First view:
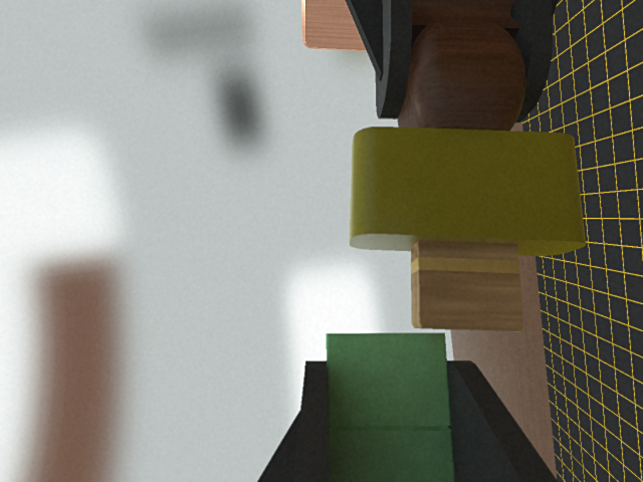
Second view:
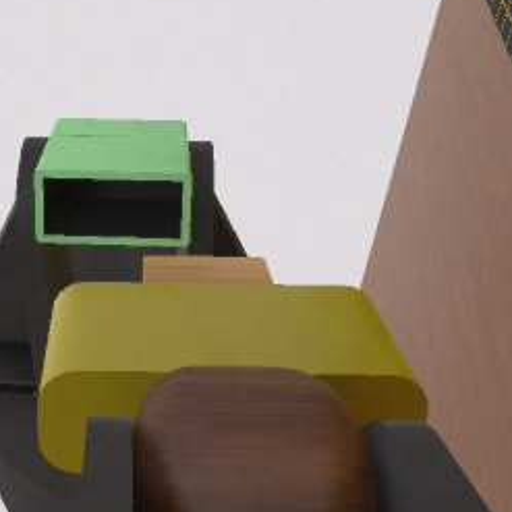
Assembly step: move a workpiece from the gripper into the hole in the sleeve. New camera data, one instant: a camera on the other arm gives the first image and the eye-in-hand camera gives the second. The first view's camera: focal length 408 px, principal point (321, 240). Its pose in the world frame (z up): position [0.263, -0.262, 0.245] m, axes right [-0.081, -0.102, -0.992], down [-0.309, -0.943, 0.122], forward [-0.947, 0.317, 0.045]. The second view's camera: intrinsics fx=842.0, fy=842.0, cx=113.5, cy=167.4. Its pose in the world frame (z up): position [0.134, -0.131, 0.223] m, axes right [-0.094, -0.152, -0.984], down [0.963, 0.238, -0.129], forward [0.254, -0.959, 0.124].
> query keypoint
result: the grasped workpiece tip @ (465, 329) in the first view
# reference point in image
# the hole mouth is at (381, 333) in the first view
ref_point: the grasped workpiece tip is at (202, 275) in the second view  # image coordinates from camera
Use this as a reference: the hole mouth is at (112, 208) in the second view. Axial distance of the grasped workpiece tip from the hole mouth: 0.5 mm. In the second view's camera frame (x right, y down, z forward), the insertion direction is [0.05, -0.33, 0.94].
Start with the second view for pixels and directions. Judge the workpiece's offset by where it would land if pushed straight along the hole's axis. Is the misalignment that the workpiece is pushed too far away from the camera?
Yes
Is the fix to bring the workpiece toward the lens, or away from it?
Toward the lens, 11.0 mm.
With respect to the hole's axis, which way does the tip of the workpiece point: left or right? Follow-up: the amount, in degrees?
Left, 2°
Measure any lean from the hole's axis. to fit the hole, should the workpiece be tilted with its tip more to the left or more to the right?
right
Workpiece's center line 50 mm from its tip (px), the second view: (245, 500)
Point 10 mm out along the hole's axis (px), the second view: (108, 234)
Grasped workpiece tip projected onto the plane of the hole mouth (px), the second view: (202, 274)
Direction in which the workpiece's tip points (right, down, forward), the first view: [-0.04, 0.97, -0.23]
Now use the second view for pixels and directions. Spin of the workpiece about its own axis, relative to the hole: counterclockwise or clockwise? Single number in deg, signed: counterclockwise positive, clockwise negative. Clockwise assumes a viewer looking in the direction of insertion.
0
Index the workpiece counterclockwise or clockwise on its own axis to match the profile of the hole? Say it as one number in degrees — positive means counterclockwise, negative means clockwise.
0
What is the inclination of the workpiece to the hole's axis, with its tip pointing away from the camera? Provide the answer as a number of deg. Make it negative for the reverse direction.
0
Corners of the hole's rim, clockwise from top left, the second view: (42, 177), (183, 181), (181, 239), (43, 235)
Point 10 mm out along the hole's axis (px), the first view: (380, 286)
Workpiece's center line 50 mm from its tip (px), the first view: (455, 94)
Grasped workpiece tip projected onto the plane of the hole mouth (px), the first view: (465, 332)
